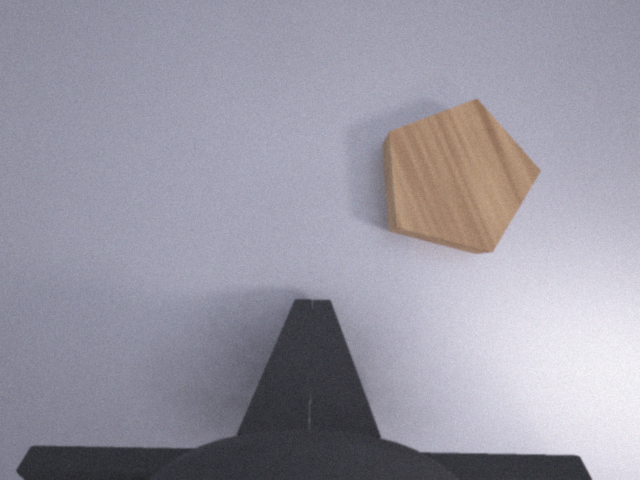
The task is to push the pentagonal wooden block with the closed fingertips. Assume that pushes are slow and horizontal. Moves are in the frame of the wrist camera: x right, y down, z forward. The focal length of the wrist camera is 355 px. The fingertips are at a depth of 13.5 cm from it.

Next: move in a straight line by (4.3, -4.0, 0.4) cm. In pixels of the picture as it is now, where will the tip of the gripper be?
(423, 204)

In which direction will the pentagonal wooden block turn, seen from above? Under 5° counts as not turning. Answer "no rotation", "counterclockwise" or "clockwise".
no rotation
